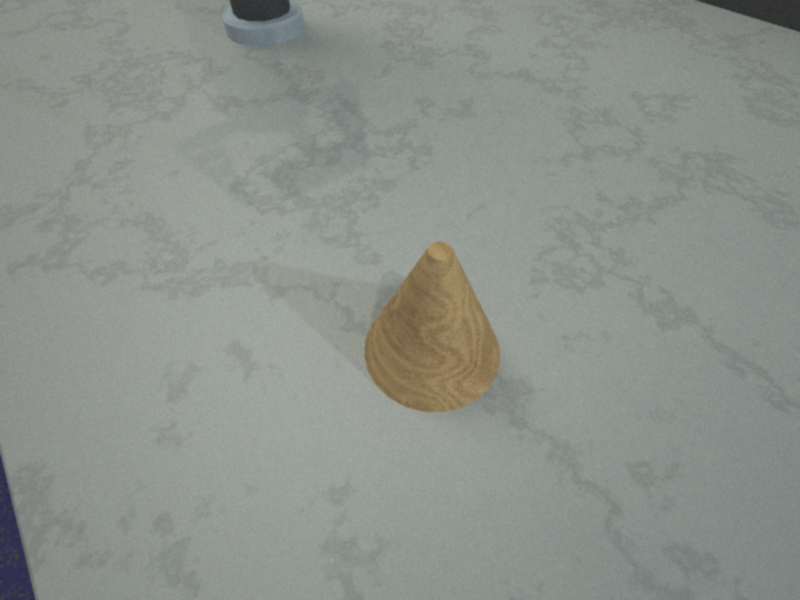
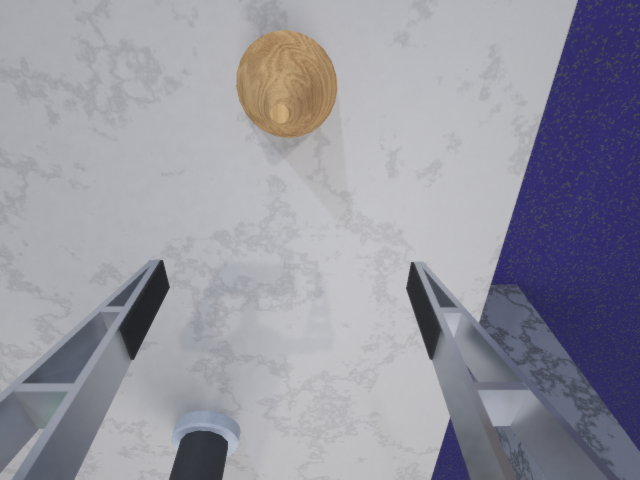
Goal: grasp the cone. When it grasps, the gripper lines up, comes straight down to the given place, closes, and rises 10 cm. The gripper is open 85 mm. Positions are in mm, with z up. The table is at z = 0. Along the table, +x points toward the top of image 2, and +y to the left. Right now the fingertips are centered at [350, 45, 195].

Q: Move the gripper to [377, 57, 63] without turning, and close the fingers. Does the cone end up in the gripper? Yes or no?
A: Yes

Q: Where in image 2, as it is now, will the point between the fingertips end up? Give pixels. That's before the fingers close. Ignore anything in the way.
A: [278, 108]

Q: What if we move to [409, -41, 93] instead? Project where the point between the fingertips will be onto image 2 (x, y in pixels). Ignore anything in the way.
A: [464, 54]

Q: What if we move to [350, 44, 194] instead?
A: [291, 272]

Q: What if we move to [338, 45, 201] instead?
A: [289, 313]

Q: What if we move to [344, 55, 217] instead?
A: [253, 334]
